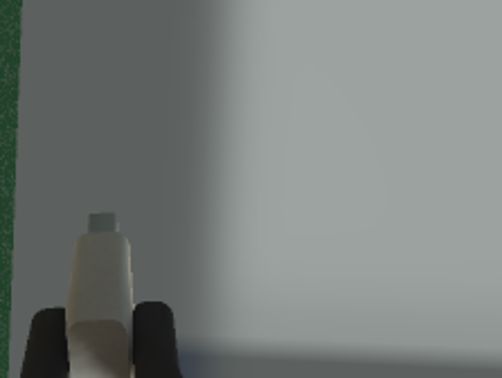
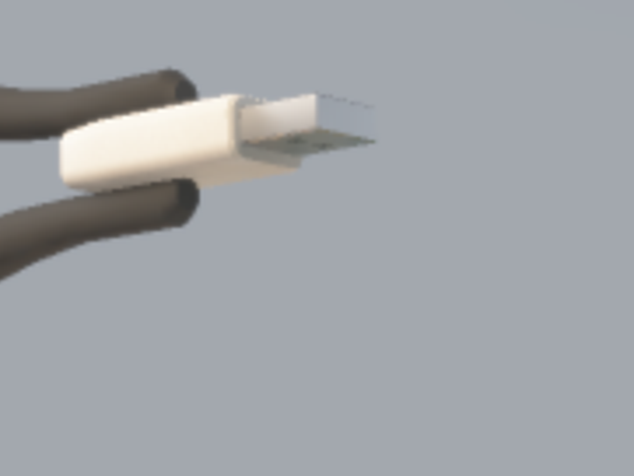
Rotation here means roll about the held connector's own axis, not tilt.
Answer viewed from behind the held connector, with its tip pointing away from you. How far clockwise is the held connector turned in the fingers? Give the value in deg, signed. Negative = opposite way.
0
